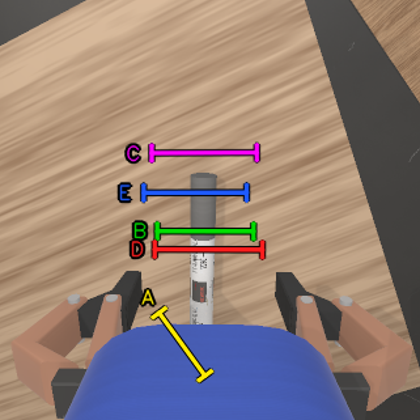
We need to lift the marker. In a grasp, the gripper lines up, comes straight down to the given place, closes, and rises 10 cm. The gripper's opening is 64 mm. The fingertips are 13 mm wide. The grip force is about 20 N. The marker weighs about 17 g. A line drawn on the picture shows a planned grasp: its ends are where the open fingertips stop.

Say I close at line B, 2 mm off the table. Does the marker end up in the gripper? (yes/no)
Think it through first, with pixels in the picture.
Open fingertips: (157, 231) and (253, 231)
Way in: clear.
The fingers overlap it by 14 mm from their tips.
Width at the pads: 16 mm
Once gripped, the pads press on it head-on.
Weight: about 17 g
Center of mass: (202, 276), 30 mm horizontally from the middle of where it's gripped
The pads can hold that.
Answer: yes
